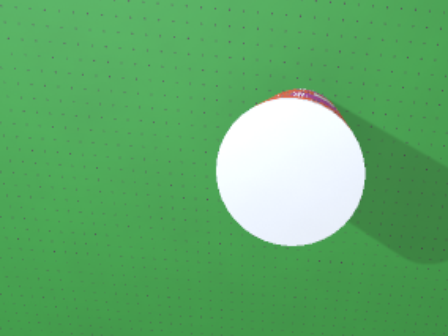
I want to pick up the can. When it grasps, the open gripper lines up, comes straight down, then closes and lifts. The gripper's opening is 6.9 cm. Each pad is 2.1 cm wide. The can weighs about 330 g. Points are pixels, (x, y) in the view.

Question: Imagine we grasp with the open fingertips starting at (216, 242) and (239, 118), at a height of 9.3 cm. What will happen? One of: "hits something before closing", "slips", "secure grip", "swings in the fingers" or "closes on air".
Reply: hits something before closing
